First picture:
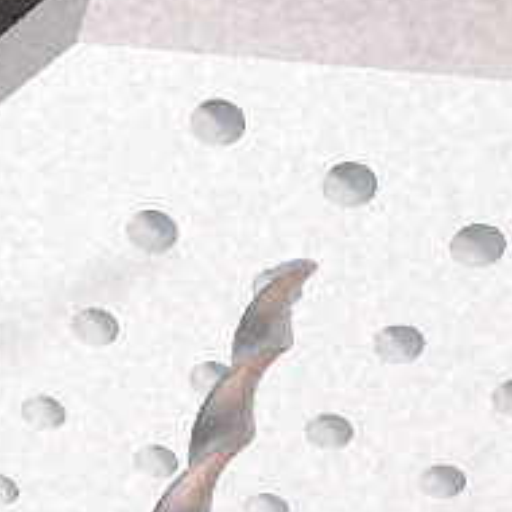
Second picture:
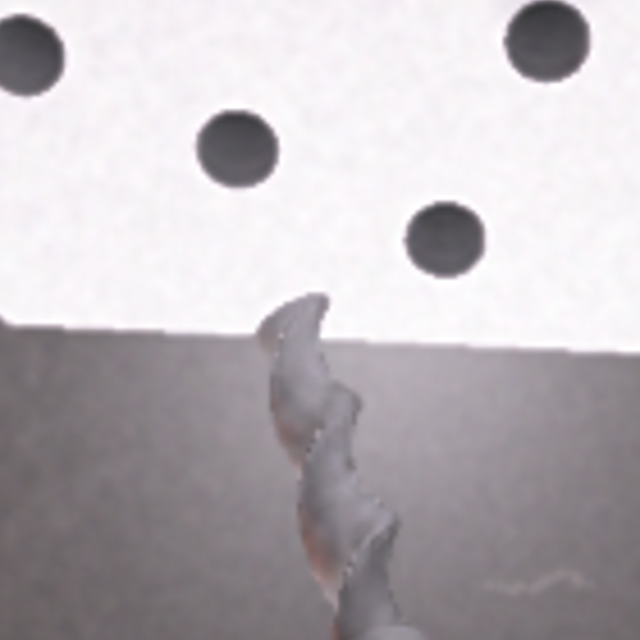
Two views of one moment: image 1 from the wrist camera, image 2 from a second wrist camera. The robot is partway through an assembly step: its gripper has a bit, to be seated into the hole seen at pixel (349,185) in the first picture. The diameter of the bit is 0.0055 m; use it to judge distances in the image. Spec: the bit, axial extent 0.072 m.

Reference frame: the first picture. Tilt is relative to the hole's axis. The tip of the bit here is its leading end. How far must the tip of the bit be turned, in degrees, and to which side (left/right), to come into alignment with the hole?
10.5 degrees, left
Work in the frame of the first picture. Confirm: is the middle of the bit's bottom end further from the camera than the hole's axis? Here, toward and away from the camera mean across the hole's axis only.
No
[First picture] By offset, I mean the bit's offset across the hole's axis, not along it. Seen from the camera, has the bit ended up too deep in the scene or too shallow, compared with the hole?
Too shallow
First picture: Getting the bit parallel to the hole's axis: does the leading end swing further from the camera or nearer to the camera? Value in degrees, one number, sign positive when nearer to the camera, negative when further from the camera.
+1.4
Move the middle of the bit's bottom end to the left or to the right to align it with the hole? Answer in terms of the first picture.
Right
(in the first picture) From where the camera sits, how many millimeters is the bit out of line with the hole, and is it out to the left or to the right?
4.9 mm, to the left
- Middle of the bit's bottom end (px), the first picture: [293, 270]
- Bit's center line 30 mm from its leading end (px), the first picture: [208, 466]
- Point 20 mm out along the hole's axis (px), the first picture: [341, 299]
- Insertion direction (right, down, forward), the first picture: [0.19, -0.70, 0.69]
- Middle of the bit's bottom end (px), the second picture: [292, 318]
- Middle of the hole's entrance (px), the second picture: [237, 149]
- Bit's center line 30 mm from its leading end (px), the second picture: [360, 567]
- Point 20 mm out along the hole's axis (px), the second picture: [212, 270]
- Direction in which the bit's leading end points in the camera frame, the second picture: [-0.12, -0.55, 0.83]
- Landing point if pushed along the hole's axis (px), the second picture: [310, 193]
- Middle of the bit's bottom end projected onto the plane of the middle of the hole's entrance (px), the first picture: [305, 157]
